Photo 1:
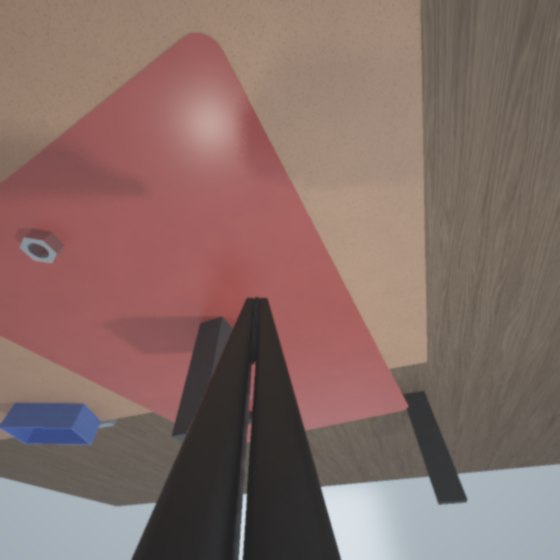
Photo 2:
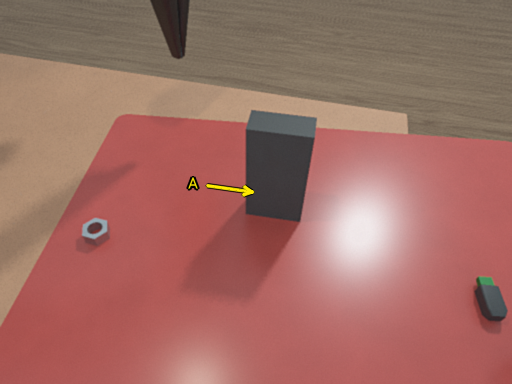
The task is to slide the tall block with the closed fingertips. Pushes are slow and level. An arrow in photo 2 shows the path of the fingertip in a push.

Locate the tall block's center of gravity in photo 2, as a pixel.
(277, 170)
